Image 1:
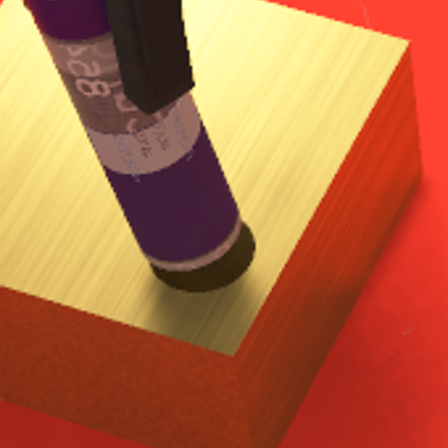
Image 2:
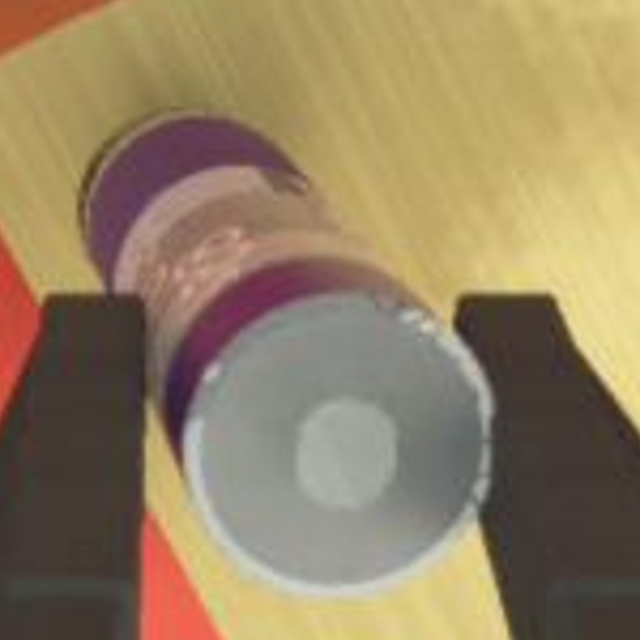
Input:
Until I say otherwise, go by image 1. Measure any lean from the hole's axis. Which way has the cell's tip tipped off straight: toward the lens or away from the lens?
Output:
Toward the lens, by 4°.
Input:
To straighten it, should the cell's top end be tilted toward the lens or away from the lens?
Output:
Toward the lens, 4 degrees.
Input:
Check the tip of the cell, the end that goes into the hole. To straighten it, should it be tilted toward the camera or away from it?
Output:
Away from it
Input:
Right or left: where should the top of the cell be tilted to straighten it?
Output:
right
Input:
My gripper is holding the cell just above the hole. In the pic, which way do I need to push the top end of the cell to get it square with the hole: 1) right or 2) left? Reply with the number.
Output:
1
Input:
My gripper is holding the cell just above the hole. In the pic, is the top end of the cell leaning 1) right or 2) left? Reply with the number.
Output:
2
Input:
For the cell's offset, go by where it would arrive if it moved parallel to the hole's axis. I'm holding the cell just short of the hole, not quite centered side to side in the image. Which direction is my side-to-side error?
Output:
Leftward.
